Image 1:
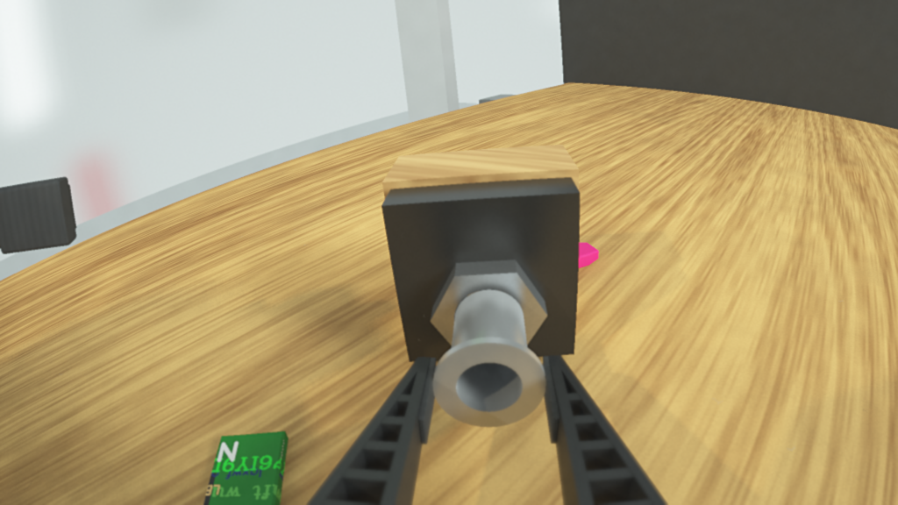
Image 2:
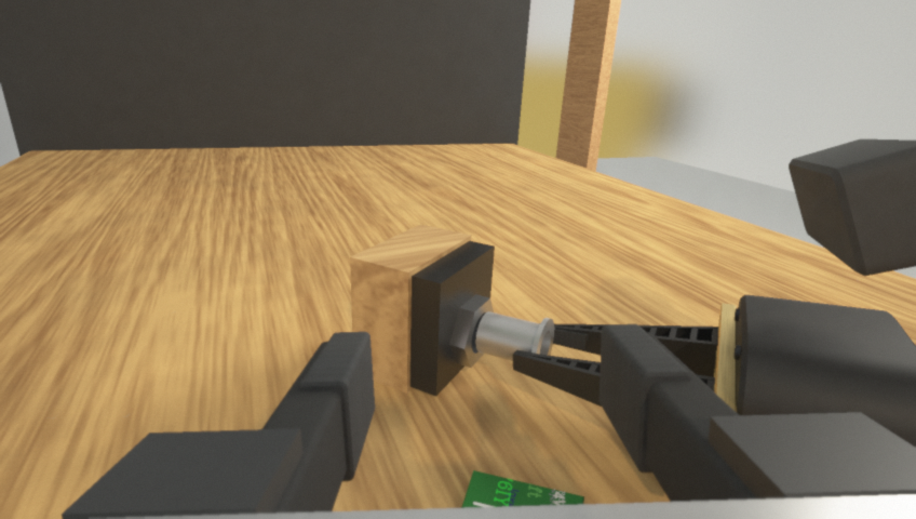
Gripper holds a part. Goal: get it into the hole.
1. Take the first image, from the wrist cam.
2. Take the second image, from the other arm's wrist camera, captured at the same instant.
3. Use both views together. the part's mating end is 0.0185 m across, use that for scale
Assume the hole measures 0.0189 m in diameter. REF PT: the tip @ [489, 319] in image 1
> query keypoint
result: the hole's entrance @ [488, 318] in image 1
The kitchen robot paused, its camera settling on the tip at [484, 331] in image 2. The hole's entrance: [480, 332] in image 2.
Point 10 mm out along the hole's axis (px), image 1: [488, 341]
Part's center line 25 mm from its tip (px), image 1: [489, 379]
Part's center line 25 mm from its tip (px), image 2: [538, 345]
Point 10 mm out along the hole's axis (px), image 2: [501, 339]
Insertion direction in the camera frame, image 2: [-0.88, -0.21, 0.42]
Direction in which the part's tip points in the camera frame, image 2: [-0.89, -0.17, 0.43]
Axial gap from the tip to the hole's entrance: 1.9 mm
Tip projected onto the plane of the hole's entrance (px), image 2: [481, 330]
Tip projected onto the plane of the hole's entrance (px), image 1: [489, 315]
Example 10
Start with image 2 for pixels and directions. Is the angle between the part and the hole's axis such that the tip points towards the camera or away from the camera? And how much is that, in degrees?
Away, 1°
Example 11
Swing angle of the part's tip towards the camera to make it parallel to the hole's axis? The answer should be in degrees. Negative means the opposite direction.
1
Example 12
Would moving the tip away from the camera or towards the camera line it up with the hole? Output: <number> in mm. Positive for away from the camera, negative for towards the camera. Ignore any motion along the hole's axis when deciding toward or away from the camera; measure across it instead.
0.3
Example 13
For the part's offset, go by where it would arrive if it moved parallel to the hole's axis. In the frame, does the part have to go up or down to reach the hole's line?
It has to go down in the frame.
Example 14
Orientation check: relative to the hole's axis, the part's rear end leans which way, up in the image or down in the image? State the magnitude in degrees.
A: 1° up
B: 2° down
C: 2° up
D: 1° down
C
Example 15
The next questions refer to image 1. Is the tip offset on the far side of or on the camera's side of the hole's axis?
Camera's side
